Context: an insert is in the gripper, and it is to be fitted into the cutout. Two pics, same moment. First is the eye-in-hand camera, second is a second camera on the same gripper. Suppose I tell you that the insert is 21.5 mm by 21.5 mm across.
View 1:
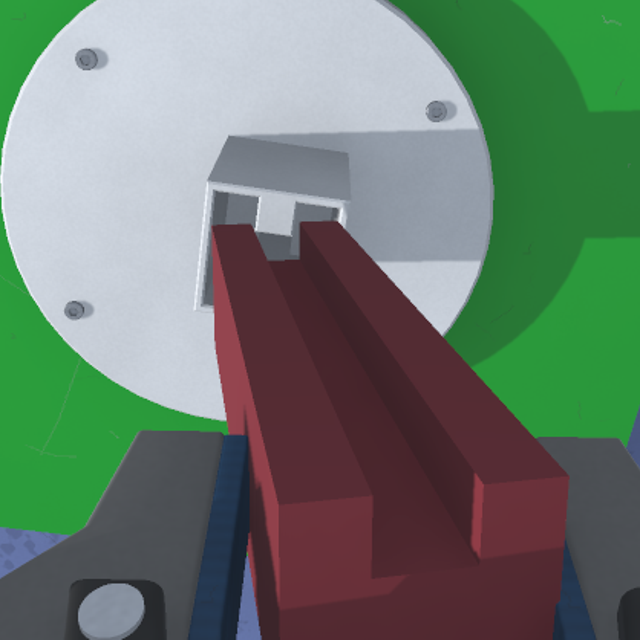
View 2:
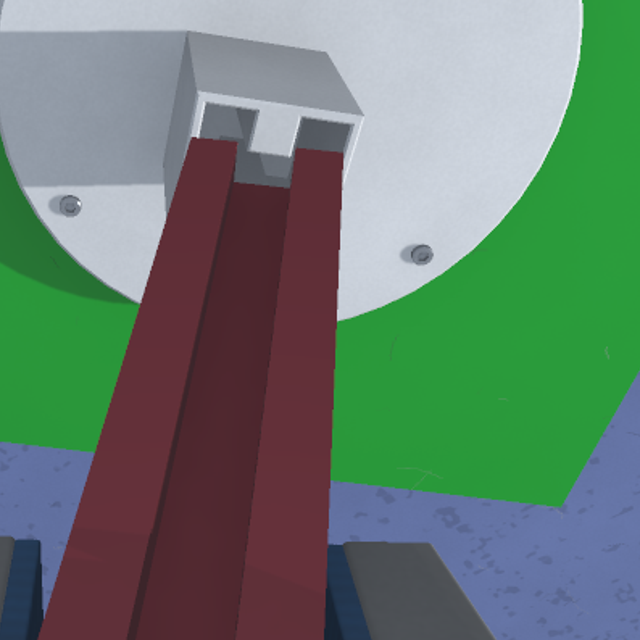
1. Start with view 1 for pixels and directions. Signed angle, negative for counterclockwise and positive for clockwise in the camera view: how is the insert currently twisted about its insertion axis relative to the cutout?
-7°

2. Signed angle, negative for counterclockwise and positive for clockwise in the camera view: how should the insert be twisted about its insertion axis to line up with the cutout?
7°

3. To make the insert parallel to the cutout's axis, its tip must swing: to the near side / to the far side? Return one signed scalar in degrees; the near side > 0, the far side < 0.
9

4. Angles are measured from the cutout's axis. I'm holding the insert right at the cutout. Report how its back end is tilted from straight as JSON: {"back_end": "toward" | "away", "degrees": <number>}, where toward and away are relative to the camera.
{"back_end": "toward", "degrees": 9}

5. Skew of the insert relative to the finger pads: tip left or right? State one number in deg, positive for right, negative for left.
-11

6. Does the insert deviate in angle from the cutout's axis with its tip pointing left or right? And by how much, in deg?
left, 10°

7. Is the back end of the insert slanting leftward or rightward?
It slants rightward.

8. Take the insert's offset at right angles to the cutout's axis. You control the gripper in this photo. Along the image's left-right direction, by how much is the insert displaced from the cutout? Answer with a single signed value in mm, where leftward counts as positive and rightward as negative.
-1.7 mm
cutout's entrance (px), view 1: (270, 258)
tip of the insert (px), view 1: (275, 283)
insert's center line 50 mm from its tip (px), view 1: (329, 404)
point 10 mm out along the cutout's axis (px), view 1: (266, 280)
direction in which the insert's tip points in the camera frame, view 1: [-0.19, -0.22, 0.96]
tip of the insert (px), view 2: (259, 208)
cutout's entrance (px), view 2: (262, 183)
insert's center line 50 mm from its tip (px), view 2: (217, 460)
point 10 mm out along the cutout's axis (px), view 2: (269, 210)
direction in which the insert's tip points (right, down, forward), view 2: [0.20, -0.64, 0.75]
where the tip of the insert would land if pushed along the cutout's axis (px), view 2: (251, 180)
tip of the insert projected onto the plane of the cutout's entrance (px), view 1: (279, 260)

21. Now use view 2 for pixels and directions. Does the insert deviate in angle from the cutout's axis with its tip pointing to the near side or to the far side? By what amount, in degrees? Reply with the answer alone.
near side, 4°

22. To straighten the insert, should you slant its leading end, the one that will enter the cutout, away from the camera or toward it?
away

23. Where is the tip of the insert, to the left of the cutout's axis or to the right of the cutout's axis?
left

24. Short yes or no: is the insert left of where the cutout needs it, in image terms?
Yes
